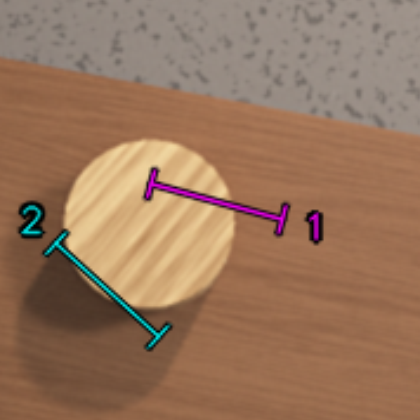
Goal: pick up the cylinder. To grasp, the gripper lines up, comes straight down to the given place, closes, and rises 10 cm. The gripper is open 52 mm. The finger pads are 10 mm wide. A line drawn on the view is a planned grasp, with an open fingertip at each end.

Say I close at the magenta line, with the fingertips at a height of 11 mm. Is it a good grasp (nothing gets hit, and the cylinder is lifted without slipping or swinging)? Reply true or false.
false
